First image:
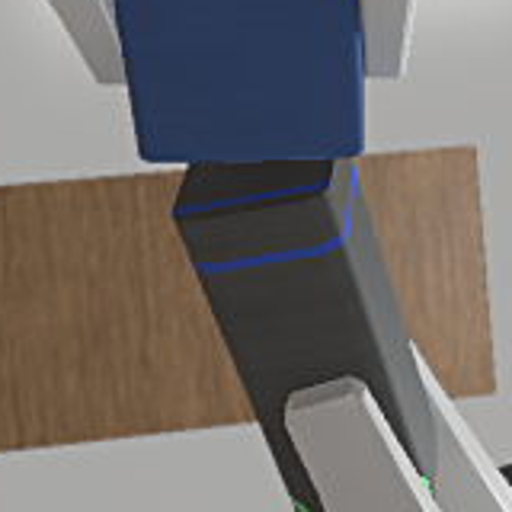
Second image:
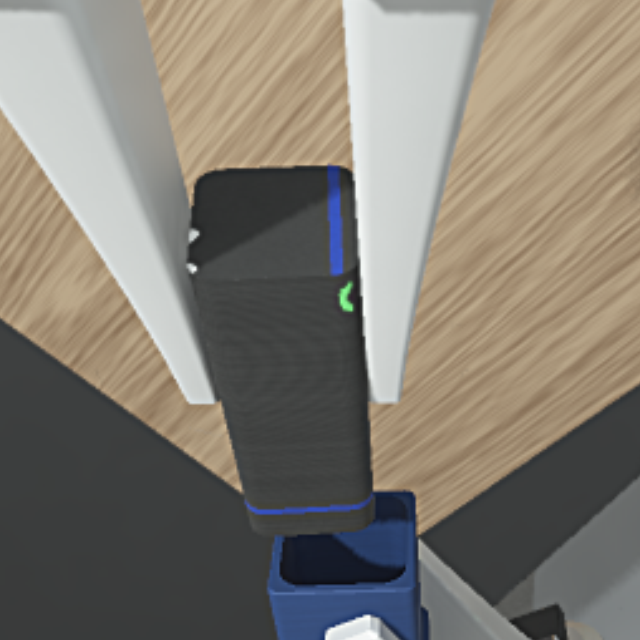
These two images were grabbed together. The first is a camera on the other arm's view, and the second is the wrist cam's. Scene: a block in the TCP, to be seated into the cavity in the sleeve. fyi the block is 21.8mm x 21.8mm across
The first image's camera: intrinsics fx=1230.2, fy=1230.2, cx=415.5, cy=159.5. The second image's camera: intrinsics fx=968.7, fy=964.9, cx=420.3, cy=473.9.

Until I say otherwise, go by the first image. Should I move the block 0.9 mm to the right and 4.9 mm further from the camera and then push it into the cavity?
No. That move goes the wrong way. Tilt the block's rear end 12° to the left and 4° further from the camera, pivoting on its tip. Turn it 4° clockwise, as seen from its rear end. Move the block 0.9 mm to the right and 4.9 mm nearer to the camera. Then slide it straight in.

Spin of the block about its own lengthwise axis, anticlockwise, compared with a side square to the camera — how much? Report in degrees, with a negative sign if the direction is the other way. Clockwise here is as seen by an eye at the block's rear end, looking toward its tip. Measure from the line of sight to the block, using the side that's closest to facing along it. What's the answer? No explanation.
19

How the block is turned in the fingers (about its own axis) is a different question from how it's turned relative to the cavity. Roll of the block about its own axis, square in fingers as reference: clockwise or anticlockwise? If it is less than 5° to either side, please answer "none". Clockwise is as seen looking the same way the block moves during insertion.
none
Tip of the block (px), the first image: (258, 165)
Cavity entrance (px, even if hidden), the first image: (259, 102)
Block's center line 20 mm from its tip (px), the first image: (299, 280)
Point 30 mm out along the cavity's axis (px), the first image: (276, 285)
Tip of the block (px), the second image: (312, 483)
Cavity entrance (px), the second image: (344, 538)
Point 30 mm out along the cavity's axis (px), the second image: (328, 413)
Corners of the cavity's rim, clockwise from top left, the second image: (288, 498), (406, 494), (406, 582), (276, 586)
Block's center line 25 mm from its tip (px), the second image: (299, 393)
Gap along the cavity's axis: 12.9 mm
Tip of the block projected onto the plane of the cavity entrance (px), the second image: (319, 533)
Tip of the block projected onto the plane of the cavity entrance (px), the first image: (250, 83)
